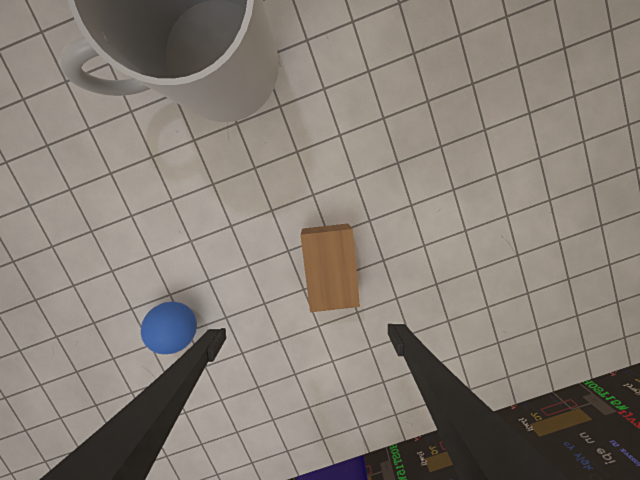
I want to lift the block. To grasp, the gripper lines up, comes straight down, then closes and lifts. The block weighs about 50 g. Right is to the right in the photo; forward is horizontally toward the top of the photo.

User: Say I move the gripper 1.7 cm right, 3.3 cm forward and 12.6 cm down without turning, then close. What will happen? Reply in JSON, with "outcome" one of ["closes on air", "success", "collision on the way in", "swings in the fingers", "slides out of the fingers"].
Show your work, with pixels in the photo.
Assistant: Open fingertips: (288, 220) and (375, 218)
Their height above the table: 2.0 cm
Way in: clear.
Between the pads: nothing. They close 0.4 cm to the side of it.
Answer: {"outcome": "closes on air"}
